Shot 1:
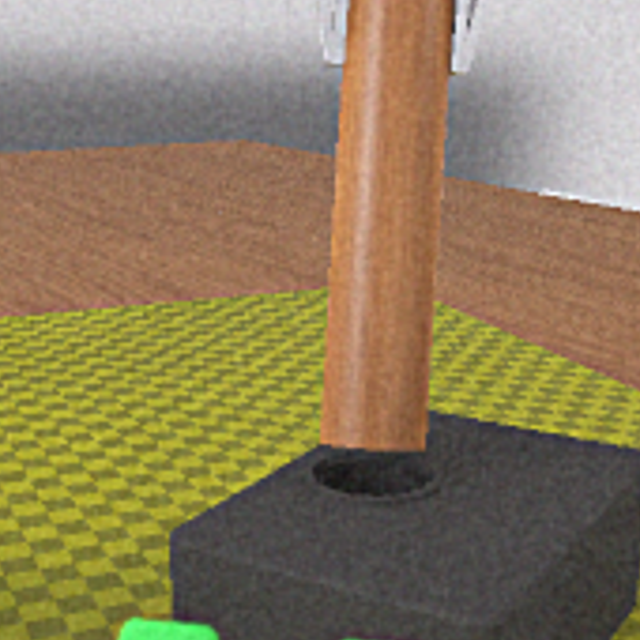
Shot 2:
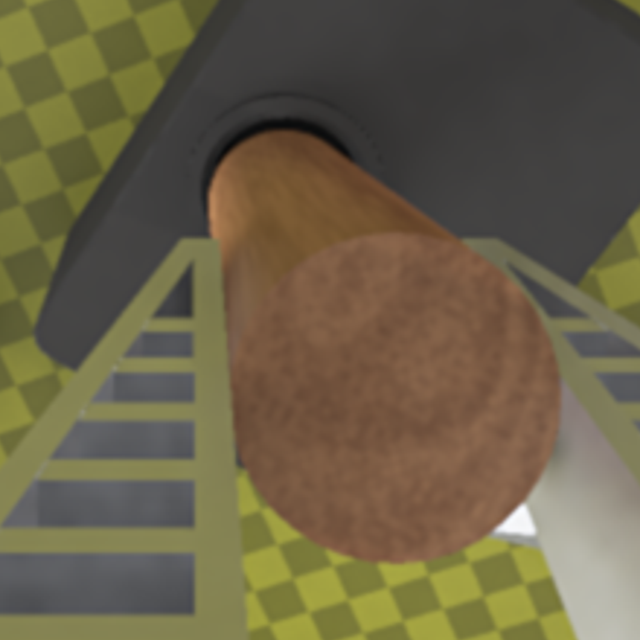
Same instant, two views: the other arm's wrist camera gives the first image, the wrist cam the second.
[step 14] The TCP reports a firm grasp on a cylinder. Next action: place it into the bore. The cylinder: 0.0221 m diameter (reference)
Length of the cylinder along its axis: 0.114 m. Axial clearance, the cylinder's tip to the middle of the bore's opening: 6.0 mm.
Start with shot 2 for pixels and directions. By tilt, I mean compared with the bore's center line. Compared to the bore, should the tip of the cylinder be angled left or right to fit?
Right.

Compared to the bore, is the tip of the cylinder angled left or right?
Left.

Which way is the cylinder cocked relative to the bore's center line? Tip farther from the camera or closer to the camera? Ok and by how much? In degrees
farther, 16.2°

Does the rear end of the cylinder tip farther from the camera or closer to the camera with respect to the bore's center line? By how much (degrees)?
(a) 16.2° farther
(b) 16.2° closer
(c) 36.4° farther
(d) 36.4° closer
b
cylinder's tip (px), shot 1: [372, 445]
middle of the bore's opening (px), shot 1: [373, 472]
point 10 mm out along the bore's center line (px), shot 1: [374, 427]
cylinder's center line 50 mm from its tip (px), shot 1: [387, 204]
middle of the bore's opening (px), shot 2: [284, 190]
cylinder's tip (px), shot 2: [283, 205]
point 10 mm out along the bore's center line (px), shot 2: [285, 216]
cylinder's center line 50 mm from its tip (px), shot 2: [312, 255]
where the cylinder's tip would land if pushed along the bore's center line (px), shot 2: [283, 189]
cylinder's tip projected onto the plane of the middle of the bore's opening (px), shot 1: [371, 472]
